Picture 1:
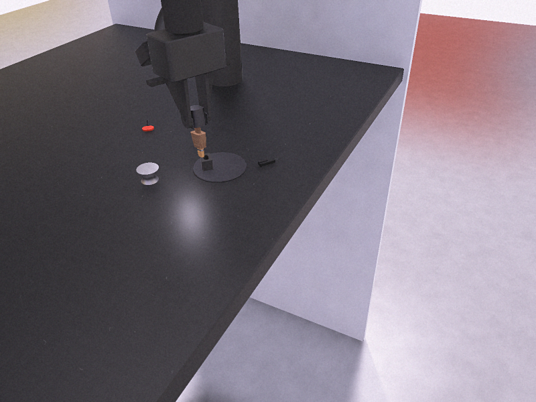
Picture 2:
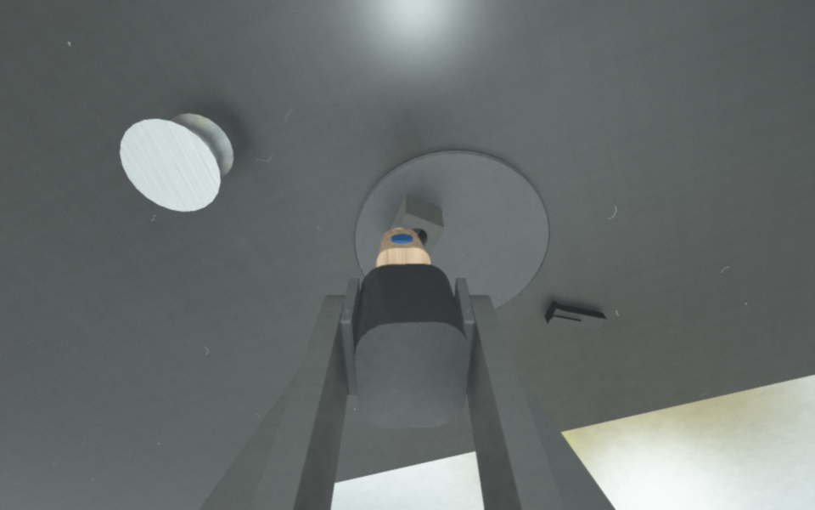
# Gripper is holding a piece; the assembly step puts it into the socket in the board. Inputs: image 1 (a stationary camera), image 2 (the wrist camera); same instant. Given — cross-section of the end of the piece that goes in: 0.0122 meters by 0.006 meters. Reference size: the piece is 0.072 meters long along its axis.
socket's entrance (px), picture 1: (205, 157)
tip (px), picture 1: (201, 156)
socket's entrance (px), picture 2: (413, 244)
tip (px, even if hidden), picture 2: (398, 241)
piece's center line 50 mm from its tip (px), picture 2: (406, 315)
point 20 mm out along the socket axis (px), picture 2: (413, 276)
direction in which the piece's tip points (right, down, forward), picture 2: [-0.06, -0.39, 0.92]
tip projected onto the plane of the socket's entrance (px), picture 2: (399, 237)
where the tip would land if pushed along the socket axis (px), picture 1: (201, 157)
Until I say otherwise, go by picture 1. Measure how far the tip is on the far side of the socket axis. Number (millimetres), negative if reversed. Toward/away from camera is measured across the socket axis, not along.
-0.2
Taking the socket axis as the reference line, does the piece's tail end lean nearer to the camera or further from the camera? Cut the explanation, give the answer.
further
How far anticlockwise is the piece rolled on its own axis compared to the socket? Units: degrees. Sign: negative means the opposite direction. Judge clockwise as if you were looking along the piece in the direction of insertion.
23
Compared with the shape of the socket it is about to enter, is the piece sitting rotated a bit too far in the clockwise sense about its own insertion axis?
No
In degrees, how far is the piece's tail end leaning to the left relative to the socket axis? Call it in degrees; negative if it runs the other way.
1
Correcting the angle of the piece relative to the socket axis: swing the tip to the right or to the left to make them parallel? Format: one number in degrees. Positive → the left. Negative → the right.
1
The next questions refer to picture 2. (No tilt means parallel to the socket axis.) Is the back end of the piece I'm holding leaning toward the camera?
Yes.
